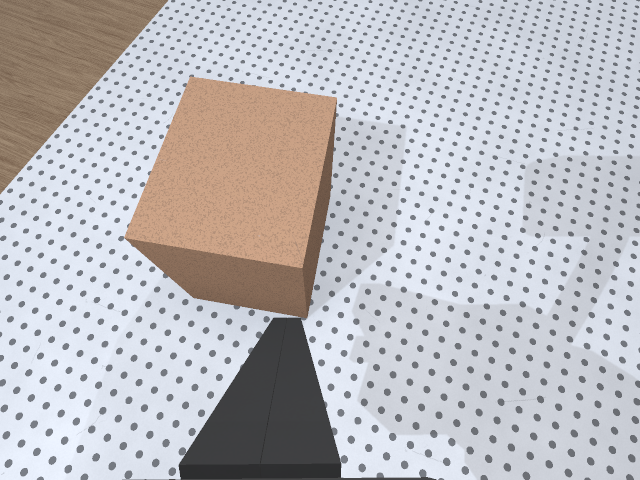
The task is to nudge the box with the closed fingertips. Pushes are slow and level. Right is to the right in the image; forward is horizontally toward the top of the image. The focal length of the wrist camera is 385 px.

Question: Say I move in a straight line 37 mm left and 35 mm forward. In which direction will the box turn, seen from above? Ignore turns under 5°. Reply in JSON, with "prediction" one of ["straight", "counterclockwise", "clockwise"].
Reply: {"prediction": "clockwise"}
